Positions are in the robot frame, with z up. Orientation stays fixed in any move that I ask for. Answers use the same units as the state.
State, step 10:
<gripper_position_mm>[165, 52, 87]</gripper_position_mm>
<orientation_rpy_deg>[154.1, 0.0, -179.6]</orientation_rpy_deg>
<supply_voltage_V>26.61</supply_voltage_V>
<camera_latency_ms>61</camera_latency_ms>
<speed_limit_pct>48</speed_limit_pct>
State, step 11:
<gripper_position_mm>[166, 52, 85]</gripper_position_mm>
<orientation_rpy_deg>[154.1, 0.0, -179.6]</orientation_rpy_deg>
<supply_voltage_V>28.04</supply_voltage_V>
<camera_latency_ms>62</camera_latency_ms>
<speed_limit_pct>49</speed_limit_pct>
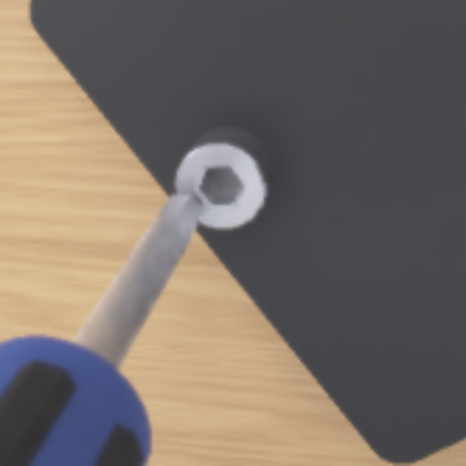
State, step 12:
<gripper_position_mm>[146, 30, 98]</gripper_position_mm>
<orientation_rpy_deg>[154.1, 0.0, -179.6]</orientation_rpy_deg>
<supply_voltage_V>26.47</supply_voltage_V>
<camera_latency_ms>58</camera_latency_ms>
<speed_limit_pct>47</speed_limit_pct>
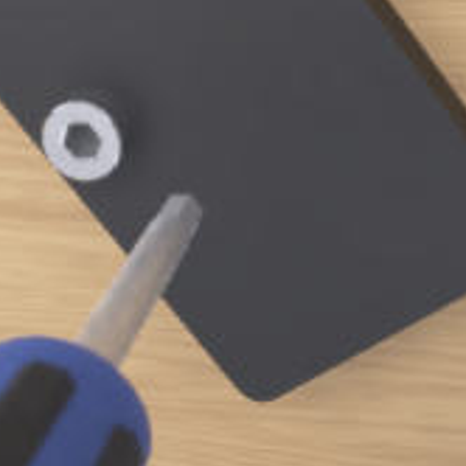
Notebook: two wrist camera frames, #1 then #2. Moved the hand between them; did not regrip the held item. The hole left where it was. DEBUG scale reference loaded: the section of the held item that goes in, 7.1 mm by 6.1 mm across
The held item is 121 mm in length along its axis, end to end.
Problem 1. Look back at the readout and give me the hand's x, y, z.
[146, 30, 98]

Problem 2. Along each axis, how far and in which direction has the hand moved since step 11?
[-20, -22, 13]

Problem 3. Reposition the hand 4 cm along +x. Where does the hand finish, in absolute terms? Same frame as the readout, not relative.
[186, 30, 98]
